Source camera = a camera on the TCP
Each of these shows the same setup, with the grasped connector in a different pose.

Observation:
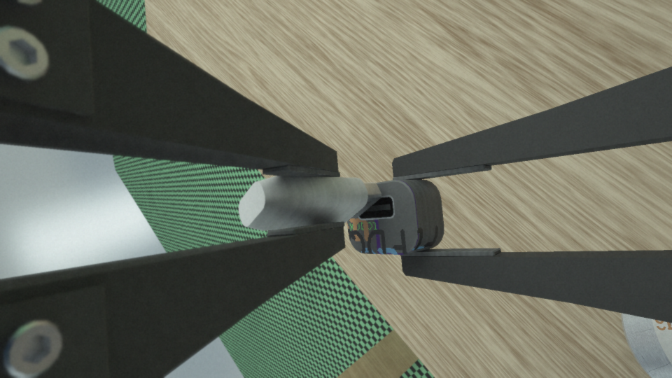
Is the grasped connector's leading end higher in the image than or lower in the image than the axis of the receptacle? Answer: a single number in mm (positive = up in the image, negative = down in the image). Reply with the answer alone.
2.9
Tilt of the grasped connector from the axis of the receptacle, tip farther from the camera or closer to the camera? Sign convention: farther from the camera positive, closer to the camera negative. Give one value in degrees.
0
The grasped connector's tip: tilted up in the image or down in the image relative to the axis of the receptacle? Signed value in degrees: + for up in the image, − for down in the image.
-1
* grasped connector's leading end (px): x=365, y=200
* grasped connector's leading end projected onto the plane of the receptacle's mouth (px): x=370, y=200
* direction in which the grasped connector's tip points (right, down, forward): [0.74, -0.01, 0.67]

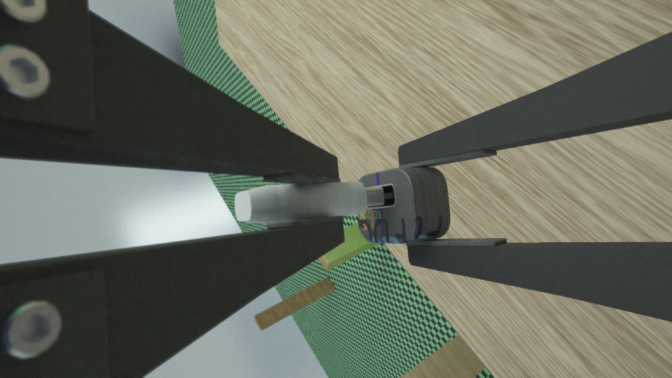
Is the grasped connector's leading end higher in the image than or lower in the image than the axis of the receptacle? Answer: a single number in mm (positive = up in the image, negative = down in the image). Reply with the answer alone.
0.0
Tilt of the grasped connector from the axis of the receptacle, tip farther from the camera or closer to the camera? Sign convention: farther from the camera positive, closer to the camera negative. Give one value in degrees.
0
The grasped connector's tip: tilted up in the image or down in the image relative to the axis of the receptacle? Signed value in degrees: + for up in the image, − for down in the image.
0
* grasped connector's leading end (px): x=370, y=197
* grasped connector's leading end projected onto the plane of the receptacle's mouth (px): x=378, y=196
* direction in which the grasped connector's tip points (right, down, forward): [0.85, -0.05, 0.52]

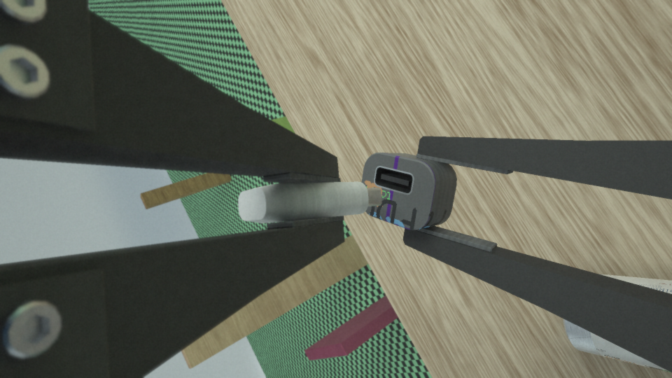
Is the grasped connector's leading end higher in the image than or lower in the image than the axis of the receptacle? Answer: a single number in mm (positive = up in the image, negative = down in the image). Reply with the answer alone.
-5.8
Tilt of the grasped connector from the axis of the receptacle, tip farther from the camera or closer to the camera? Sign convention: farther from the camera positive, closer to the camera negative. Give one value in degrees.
-3
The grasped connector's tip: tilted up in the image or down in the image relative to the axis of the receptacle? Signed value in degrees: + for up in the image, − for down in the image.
-2
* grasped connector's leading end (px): x=365, y=198
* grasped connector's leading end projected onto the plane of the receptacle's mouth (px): x=385, y=196
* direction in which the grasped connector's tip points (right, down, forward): [0.74, -0.03, 0.68]
